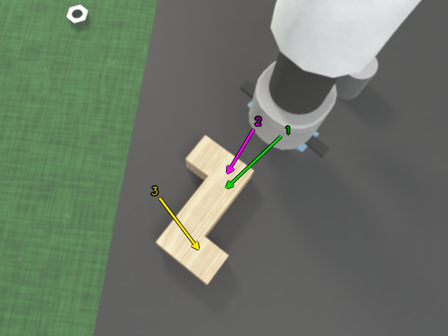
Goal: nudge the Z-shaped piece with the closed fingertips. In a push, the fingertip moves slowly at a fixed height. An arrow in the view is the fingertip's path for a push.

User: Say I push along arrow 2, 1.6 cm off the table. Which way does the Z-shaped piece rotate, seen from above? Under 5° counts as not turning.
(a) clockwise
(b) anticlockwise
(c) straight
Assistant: c

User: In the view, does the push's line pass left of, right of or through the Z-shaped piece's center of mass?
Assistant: Through it

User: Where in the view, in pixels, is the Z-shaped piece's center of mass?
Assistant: (206, 208)

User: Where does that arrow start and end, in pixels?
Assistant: From (253, 129) to (227, 172)
